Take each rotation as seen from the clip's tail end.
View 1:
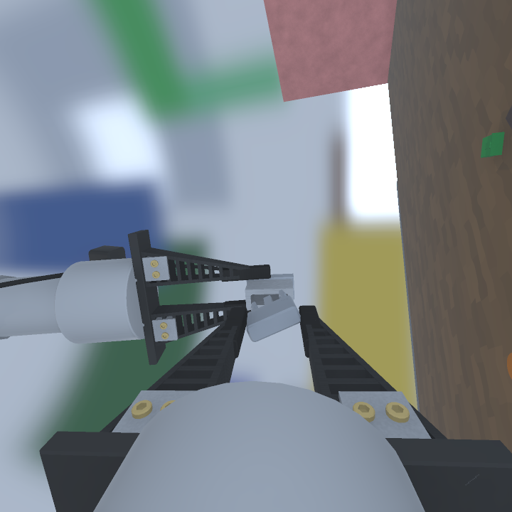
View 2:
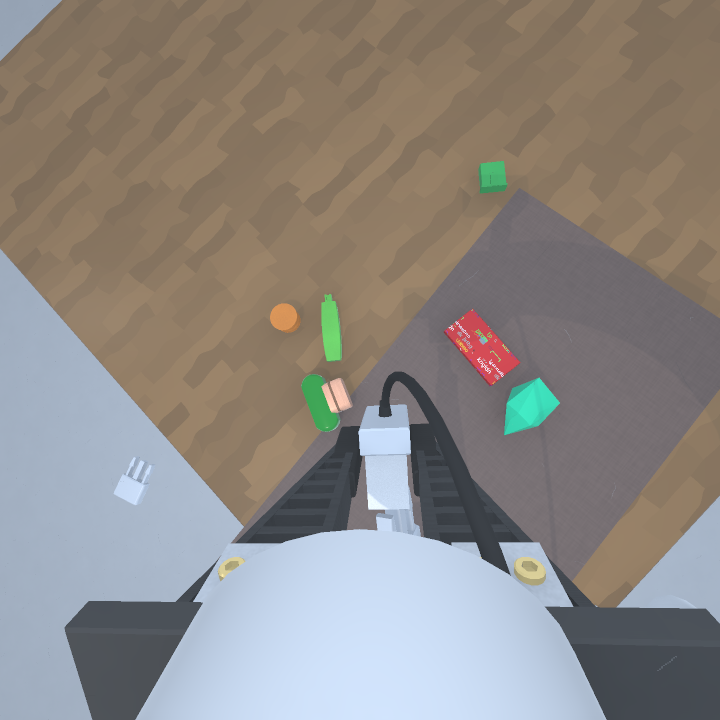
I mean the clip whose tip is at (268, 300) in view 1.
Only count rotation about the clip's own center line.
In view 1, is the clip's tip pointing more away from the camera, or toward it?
Away
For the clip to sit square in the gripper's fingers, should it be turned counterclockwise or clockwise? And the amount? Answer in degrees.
Clockwise, 21°
